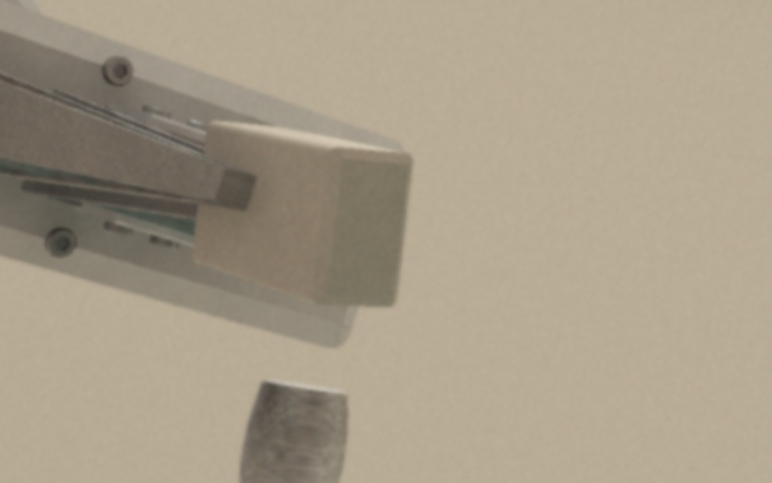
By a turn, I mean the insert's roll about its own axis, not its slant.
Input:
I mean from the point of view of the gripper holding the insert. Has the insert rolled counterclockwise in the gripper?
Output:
no
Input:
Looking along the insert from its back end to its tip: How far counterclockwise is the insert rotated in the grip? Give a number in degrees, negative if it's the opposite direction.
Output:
-13
